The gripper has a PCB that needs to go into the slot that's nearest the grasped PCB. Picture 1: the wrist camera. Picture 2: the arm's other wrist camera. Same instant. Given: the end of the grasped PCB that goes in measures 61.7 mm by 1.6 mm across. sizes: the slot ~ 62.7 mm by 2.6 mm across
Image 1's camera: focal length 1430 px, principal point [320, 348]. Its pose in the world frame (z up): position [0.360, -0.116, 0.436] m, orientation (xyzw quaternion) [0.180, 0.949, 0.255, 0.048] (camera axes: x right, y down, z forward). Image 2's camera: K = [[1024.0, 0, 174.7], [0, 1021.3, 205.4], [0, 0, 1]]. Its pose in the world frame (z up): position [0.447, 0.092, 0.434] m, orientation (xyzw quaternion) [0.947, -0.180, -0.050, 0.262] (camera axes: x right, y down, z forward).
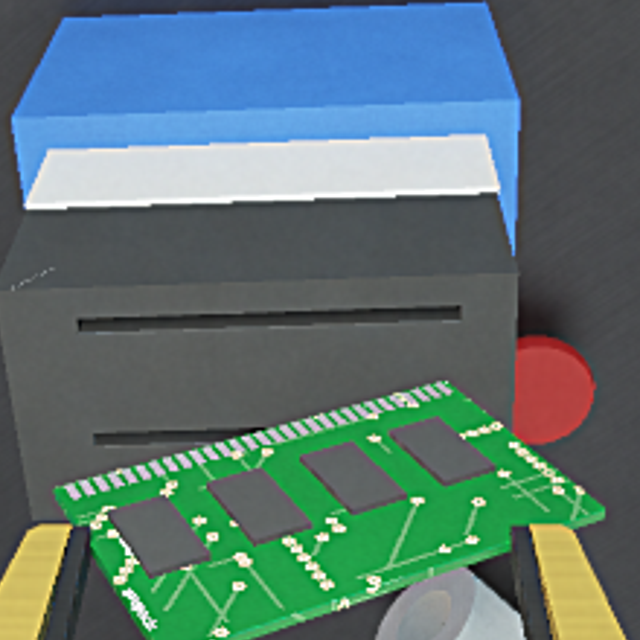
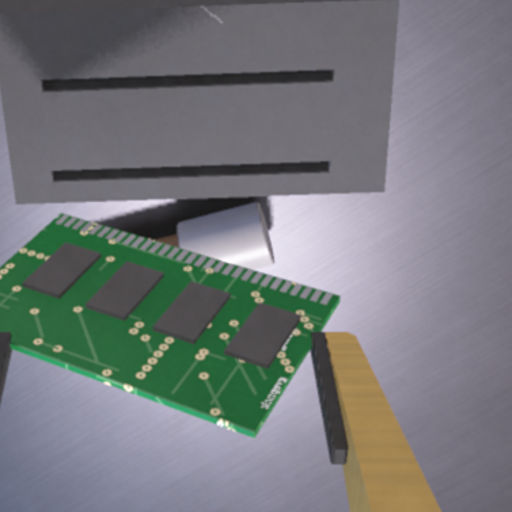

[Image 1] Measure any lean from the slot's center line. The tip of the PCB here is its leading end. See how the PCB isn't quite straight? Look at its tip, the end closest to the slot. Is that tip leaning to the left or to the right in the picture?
Left

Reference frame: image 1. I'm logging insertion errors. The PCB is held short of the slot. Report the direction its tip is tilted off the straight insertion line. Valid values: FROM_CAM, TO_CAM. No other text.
FROM_CAM

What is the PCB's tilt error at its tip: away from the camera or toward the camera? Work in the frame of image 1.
The tip is off by 5° away from the camera.

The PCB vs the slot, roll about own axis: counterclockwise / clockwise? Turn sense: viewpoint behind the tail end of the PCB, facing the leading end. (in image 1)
clockwise

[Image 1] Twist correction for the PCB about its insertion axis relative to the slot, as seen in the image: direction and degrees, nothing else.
counterclockwise 2°
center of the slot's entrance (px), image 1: [268, 320]
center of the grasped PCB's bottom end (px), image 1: [261, 435]
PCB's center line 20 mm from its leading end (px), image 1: [327, 504]
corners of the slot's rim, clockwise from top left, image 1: [77, 319], [460, 306], [460, 320], [79, 333]
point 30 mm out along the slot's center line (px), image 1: [262, 420]
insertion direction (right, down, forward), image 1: [0.00, -0.50, 0.87]
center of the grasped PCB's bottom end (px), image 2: [192, 254]
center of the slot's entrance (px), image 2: [190, 171]
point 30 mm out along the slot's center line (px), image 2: [192, 243]
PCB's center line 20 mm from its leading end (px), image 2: [143, 311]
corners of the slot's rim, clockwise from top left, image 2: [52, 171], [328, 161], [328, 171], [53, 181]
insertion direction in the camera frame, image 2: [0.00, -0.51, 0.86]
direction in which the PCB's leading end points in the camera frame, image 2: [0.47, -0.49, 0.74]
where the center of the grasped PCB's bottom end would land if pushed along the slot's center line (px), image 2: [190, 171]
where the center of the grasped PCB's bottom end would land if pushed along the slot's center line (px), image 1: [268, 320]
